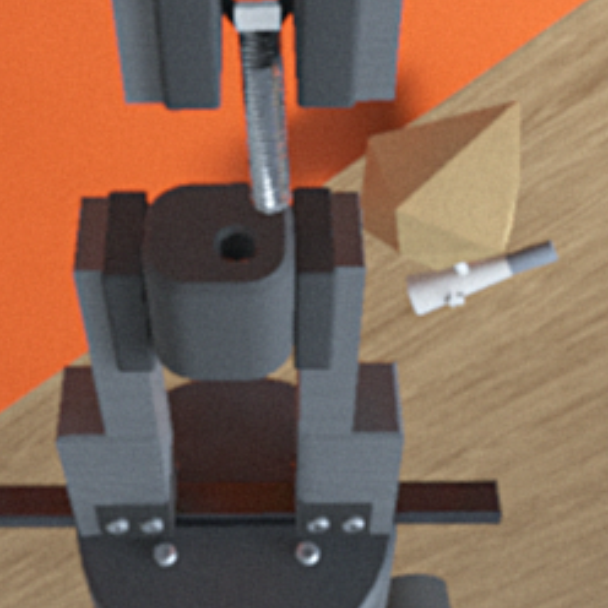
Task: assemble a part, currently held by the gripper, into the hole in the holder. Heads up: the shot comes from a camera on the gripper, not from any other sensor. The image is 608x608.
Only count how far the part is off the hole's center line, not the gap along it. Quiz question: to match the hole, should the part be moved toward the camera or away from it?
Away from it
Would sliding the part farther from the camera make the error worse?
No
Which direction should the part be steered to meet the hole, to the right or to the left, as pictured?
It should be steered to the left.
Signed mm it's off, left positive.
-5.6 mm
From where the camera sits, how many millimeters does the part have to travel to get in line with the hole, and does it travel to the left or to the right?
5.6 mm, to the left
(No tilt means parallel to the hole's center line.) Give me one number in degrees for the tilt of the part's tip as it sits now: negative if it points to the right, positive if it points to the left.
-2°
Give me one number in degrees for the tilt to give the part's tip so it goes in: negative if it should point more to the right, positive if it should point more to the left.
+2°
